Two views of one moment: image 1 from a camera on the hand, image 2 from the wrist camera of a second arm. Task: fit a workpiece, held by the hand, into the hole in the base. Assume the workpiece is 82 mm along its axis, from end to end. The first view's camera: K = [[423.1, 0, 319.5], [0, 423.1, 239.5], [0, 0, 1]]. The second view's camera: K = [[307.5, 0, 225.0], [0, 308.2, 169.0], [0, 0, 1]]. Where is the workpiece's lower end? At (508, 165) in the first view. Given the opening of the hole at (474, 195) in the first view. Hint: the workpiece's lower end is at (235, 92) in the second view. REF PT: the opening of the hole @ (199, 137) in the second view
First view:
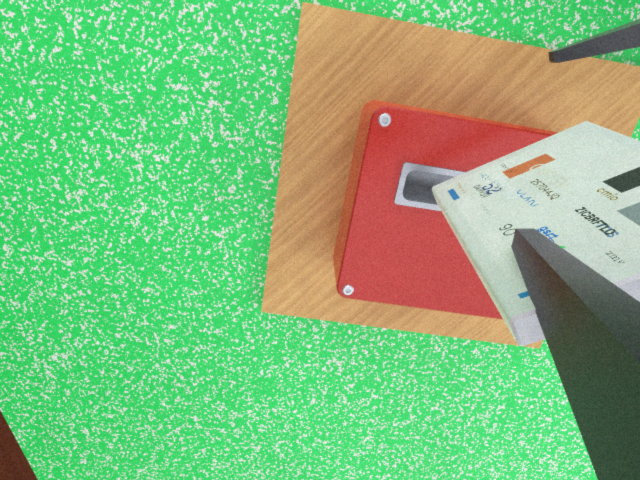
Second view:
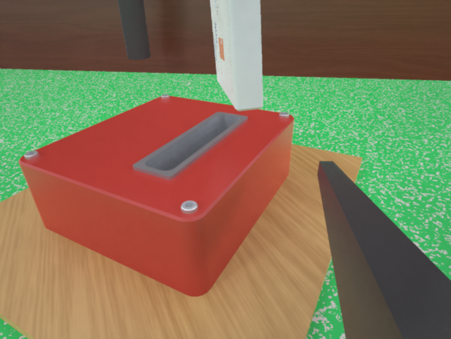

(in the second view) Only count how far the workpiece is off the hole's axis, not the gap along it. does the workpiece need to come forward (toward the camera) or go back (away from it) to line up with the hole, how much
back, 8.6 mm

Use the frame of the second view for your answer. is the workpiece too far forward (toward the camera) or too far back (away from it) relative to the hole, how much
too far forward, 8.6 mm

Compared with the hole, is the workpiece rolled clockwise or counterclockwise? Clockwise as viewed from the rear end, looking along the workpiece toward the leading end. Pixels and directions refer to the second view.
Counterclockwise

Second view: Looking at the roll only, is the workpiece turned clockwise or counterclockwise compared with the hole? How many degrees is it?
Counterclockwise, 36°

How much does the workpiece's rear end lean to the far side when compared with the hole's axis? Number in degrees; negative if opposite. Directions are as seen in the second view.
5

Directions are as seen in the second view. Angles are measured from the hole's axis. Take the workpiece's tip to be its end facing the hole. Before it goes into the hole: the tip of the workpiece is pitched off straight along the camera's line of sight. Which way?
Toward the lens

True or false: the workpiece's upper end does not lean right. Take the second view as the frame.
true

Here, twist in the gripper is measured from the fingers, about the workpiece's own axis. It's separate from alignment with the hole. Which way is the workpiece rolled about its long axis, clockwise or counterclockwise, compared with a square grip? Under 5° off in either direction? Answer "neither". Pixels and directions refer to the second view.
Counterclockwise

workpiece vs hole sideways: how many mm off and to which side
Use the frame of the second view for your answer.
16.0 mm, right

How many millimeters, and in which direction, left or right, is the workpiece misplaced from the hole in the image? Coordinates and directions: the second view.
16.0 mm, right

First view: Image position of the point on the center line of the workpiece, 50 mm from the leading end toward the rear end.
(578, 220)

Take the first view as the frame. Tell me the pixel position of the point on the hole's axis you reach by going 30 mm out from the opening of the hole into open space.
(503, 218)

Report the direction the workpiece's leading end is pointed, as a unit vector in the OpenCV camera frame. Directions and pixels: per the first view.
[0.03, -0.45, 0.89]

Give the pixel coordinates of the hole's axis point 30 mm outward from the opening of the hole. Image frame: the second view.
(194, 68)

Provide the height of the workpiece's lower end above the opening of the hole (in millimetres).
22.4 mm

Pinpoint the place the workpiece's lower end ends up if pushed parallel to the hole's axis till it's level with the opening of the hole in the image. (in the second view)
(235, 144)

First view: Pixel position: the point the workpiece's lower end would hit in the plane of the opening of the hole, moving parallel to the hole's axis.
(485, 153)
